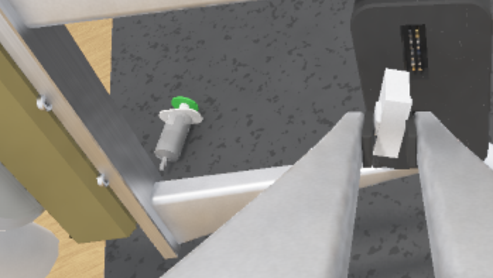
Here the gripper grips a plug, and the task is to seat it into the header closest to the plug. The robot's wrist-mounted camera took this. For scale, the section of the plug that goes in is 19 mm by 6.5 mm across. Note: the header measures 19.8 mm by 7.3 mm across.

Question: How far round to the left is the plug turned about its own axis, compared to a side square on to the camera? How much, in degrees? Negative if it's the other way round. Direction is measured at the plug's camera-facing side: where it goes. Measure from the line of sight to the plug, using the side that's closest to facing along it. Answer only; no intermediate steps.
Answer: -11
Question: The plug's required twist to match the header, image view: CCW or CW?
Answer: CCW
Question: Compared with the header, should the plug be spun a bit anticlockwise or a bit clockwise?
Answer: anticlockwise
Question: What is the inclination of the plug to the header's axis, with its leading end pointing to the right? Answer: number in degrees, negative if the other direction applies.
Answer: -4
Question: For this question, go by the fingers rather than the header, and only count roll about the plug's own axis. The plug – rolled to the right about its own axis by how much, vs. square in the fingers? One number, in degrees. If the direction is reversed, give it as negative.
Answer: 11
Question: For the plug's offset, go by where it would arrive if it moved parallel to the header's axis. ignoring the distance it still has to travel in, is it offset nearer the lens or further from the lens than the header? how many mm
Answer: further from the lens, 7.8 mm
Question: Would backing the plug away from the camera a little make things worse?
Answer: Yes
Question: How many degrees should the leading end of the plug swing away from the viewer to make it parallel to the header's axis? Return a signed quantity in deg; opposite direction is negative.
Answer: -2
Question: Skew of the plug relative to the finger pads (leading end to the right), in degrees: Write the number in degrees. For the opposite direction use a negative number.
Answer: 0
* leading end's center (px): (391, 95)
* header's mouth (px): (415, 53)
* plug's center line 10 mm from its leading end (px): (391, 118)
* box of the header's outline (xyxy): [399, 24, 429, 80]
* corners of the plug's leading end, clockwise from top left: (385, 67), (408, 71), (395, 121), (374, 118)
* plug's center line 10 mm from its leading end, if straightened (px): (388, 119)
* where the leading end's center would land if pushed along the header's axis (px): (393, 72)
